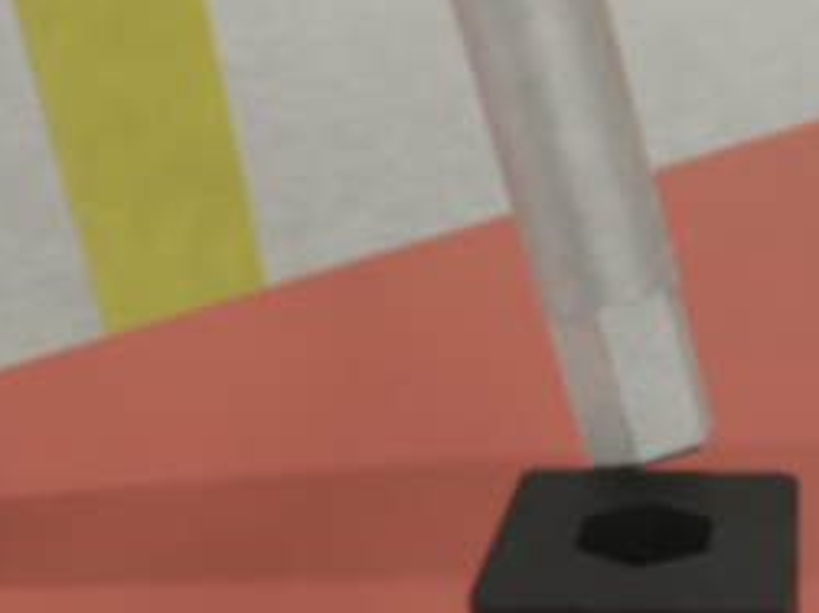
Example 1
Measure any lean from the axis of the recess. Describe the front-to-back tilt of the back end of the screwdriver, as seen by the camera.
Leaning away from the camera
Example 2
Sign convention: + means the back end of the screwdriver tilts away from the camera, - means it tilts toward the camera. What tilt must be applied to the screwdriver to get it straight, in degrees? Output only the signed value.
-11
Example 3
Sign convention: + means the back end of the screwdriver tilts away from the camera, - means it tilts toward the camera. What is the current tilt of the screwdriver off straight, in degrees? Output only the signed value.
+11
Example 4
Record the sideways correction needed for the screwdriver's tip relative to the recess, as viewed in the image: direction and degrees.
Left, 12°
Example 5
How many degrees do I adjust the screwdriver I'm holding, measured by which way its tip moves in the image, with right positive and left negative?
-12°
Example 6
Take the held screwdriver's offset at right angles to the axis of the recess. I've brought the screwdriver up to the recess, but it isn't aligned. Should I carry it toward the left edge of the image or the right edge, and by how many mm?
The left edge, 1 mm
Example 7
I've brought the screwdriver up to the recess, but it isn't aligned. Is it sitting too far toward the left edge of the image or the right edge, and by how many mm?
The right edge, 1 mm
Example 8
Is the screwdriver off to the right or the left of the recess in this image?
The right
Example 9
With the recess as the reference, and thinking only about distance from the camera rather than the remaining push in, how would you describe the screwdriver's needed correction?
Closer to the camera
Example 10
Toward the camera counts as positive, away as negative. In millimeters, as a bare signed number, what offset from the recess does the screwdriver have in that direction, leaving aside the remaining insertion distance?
-9
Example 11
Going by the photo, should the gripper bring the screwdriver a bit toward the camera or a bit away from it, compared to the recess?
A bit toward the camera, 9 mm.
